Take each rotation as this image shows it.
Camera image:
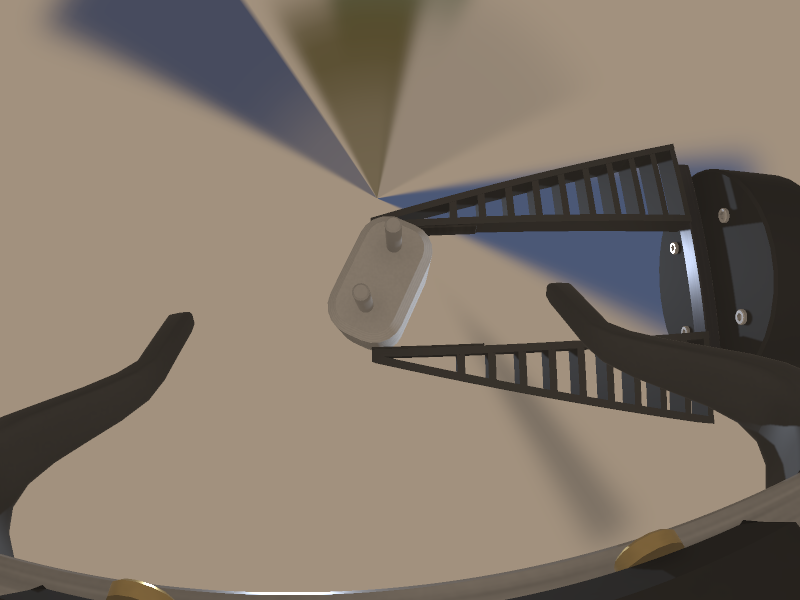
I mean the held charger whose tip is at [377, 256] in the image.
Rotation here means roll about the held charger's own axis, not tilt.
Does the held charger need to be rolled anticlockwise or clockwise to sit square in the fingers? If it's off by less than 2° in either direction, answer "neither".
Anticlockwise

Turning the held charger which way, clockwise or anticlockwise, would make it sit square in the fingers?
Anticlockwise

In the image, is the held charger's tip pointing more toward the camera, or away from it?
Toward
